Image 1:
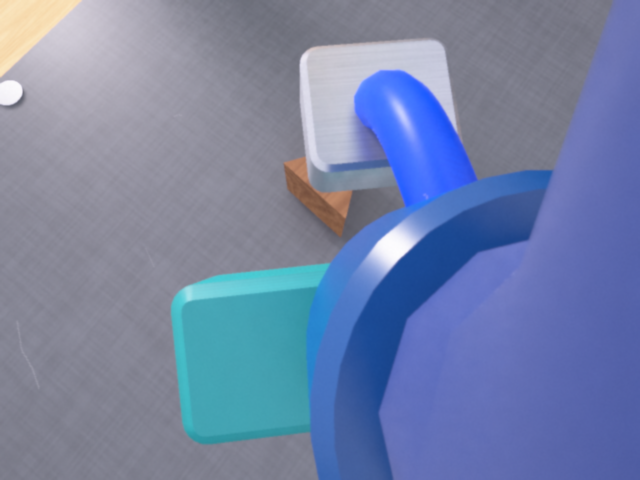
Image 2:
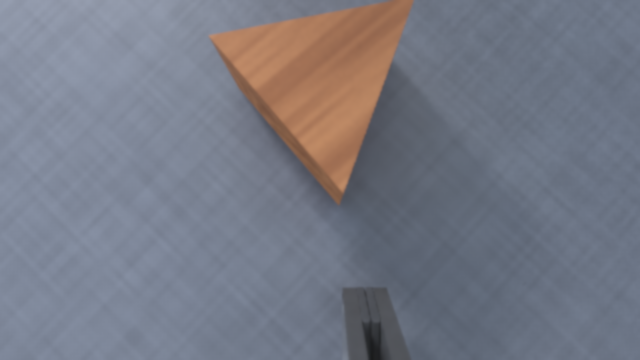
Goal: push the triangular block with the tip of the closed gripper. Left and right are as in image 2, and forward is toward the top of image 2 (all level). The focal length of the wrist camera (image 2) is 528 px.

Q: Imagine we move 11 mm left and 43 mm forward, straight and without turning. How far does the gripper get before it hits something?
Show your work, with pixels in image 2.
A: Path of the gripper's tip: [363, 317] to [324, 163]
Height above the table: 10 mm to 10 mm
After 25 mm, a finger hits the triangular block at [339, 199].
Answer: About 25 mm
